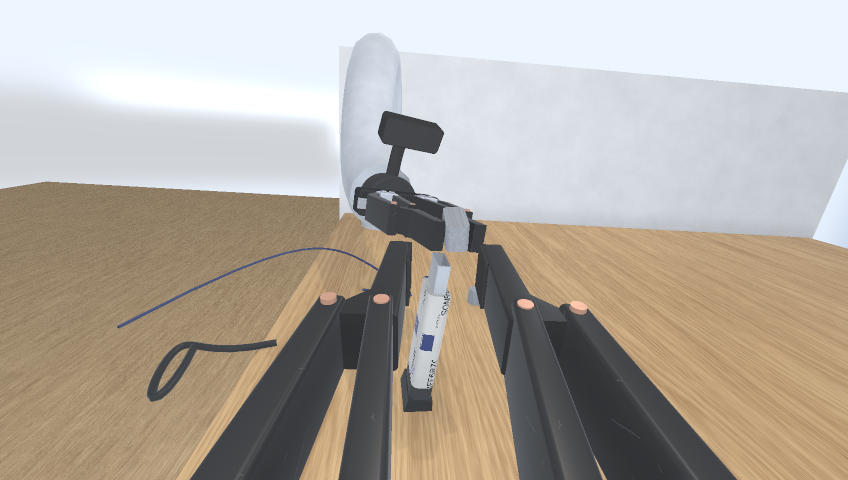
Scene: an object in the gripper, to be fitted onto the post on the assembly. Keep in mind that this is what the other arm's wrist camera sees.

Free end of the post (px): (441, 259)
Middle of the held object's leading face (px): (454, 240)
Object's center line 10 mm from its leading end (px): (455, 227)
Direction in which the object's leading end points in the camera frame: [0.00, 0.87, 0.49]
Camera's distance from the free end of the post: 24.1 cm
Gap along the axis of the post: 13.3 mm
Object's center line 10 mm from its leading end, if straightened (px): (457, 226)
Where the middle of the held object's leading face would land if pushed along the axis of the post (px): (450, 257)

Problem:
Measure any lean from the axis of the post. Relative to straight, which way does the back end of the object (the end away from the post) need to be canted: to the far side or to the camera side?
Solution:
Far side

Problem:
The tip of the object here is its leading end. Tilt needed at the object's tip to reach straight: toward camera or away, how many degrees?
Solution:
Toward, 13°

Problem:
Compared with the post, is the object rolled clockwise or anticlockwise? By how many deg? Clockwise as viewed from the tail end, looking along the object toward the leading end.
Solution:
4° clockwise

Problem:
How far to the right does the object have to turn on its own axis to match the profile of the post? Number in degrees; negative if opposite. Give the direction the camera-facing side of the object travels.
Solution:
4

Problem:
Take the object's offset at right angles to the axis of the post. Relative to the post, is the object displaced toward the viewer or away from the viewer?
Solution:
Away from the viewer

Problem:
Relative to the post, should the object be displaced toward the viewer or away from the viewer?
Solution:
Toward the viewer

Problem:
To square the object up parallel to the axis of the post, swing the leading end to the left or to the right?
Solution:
Left

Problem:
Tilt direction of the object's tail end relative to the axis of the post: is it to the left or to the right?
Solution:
Left

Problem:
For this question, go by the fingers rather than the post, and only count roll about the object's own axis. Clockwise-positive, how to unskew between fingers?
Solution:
-18°

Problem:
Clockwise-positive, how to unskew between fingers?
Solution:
-18°

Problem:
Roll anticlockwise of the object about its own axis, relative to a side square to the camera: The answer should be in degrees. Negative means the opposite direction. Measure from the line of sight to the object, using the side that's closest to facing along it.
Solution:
8
